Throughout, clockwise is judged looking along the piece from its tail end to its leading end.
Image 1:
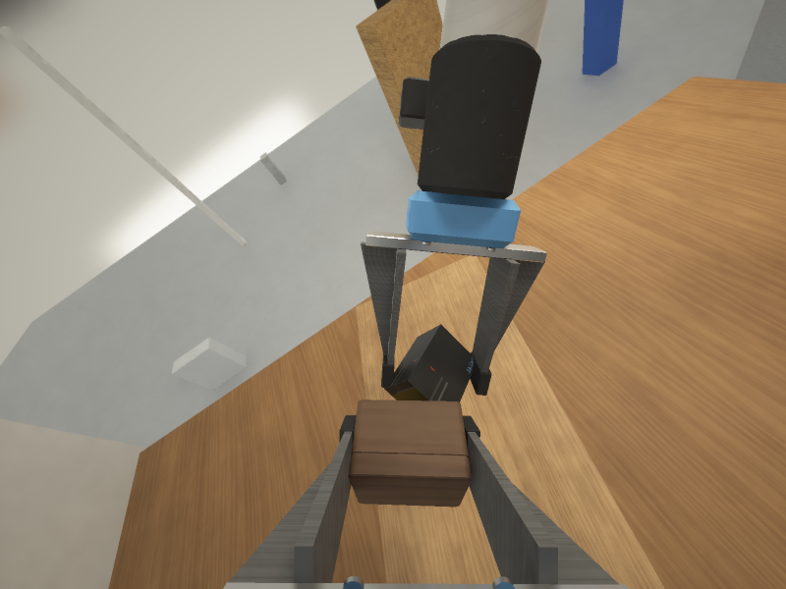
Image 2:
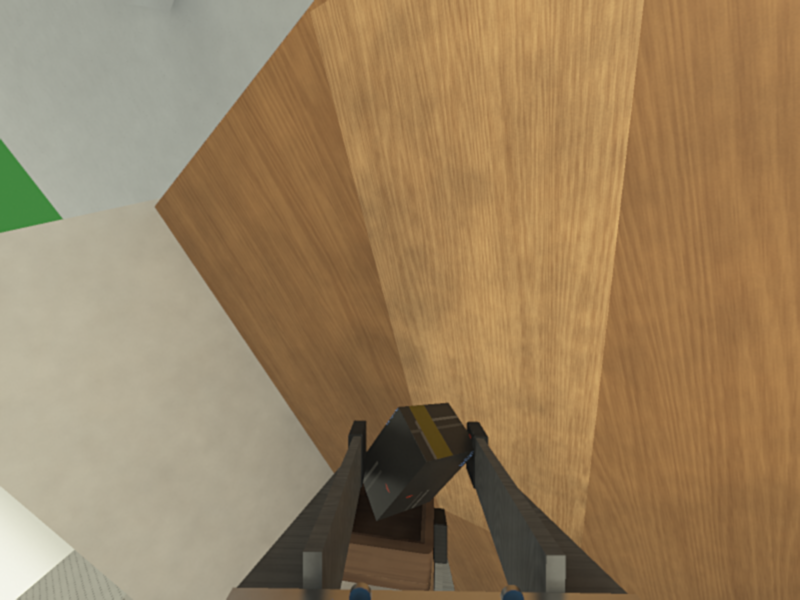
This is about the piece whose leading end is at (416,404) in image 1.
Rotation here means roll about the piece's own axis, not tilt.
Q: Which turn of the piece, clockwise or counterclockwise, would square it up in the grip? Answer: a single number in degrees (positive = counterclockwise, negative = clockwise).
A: -30

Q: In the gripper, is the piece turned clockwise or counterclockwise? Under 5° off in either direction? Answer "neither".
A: Counterclockwise
